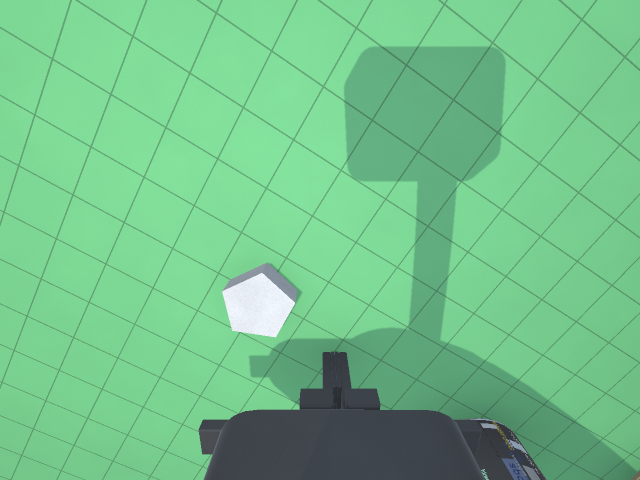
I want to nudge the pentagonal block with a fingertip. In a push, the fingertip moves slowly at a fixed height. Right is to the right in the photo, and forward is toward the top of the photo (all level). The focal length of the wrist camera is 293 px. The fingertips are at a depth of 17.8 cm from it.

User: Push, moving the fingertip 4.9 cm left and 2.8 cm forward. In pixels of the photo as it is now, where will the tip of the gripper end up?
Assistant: (251, 322)

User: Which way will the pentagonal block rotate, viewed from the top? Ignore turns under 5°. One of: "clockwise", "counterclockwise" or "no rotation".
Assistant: clockwise
